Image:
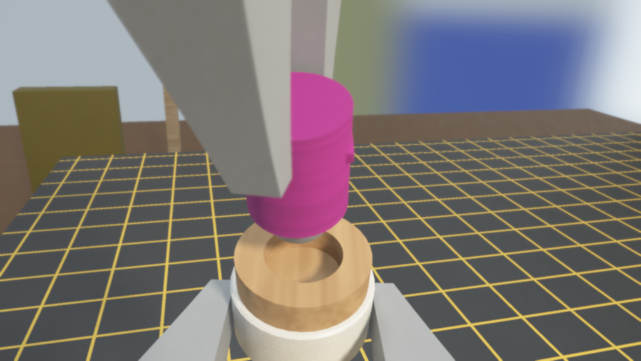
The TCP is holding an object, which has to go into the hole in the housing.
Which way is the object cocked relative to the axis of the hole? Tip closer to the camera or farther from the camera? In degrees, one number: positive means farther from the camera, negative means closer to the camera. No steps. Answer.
8
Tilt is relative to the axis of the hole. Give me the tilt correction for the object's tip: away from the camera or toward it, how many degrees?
Toward the camera, 8°
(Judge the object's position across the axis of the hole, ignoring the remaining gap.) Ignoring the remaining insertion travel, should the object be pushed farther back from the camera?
No.
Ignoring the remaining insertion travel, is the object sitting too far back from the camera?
Yes.
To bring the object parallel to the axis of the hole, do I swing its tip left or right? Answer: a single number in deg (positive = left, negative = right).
2
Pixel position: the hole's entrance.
(303, 252)
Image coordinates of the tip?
(298, 221)
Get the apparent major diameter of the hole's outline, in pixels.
80
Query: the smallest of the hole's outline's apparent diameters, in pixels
56
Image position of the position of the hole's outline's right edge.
(343, 253)
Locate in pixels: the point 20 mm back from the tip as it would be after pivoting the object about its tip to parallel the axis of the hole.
(300, 147)
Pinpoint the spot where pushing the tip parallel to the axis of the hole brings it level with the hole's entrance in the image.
(298, 245)
